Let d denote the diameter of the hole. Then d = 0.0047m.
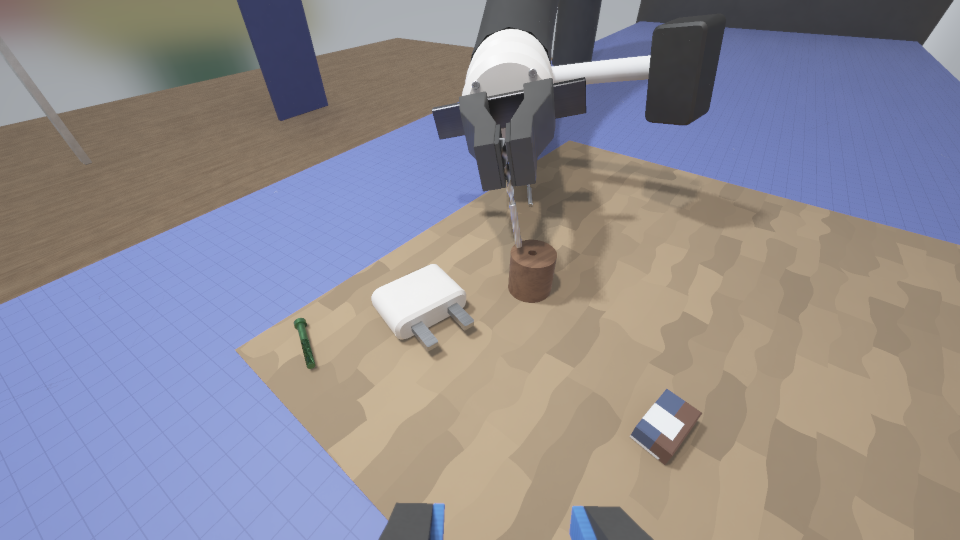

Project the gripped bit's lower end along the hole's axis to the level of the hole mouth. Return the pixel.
(518, 254)

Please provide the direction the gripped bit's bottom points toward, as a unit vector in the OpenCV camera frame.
[0.20, 0.75, 0.62]

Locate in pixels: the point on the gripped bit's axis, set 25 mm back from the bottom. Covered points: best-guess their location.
(512, 206)

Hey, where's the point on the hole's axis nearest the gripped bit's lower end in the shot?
(533, 244)

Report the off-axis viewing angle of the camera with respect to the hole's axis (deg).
53

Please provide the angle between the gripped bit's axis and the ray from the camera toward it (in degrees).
55

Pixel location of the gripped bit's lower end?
(519, 246)

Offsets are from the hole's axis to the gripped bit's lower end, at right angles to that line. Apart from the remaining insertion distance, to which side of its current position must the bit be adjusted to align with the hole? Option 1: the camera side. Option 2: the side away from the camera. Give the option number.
2

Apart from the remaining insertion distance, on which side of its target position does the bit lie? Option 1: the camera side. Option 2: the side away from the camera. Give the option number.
1

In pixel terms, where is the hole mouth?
(532, 252)

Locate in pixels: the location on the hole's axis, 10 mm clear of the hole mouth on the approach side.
(534, 237)

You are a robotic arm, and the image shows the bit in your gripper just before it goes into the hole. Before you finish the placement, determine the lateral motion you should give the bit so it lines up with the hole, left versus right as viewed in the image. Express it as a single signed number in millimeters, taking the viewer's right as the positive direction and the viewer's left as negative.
+8 mm

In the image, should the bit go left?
No

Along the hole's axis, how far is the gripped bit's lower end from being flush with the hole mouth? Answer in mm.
5 mm

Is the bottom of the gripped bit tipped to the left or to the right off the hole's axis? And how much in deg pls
11 deg right
